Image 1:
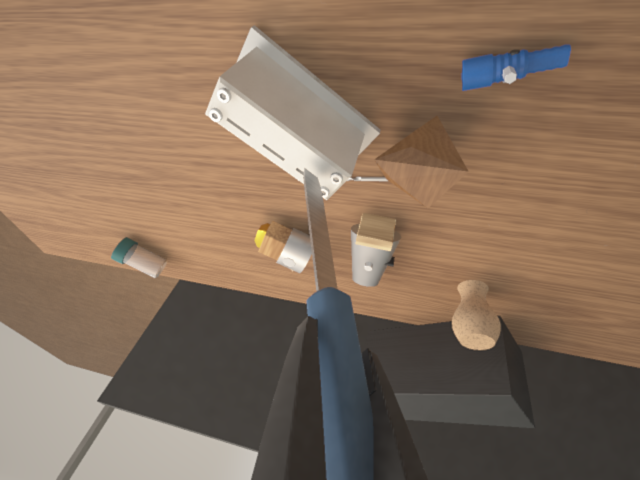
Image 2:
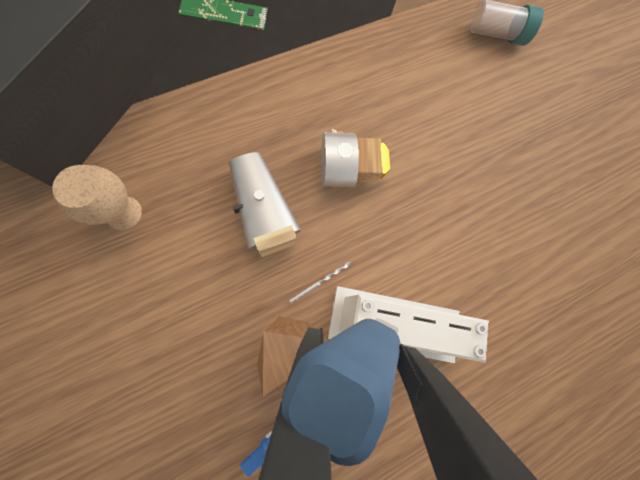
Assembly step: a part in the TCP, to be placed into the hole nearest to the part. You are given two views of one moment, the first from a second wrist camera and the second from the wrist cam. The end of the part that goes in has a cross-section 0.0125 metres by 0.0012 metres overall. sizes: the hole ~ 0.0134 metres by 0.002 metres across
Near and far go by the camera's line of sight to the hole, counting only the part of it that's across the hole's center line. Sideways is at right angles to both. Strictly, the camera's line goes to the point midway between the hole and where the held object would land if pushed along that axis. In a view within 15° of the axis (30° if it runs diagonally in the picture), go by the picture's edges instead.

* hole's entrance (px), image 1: [306, 175]
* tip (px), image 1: [311, 173]
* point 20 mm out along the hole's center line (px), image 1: [295, 199]
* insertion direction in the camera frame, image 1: [0.25, -0.71, 0.66]
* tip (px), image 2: [388, 323]
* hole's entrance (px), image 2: [388, 312]
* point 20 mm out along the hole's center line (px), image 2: [401, 313]
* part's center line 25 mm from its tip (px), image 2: [384, 328]
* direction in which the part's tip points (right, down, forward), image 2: [0.27, 0.15, 0.95]
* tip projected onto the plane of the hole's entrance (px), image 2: [386, 322]
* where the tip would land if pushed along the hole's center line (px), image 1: [312, 170]
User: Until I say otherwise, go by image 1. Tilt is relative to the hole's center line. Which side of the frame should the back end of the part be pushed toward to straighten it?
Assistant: Left
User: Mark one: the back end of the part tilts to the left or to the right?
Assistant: right
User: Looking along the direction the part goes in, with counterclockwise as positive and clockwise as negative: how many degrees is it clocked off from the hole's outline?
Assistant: -14.7°
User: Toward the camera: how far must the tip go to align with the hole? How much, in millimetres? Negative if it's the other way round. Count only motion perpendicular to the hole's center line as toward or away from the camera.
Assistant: -5
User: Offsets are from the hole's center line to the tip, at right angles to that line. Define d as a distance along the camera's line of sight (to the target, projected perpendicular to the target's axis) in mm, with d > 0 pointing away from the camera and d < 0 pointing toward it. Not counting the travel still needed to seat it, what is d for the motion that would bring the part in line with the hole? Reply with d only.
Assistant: 5
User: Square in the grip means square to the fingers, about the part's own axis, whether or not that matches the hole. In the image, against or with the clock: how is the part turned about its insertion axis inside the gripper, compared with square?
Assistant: with the clock
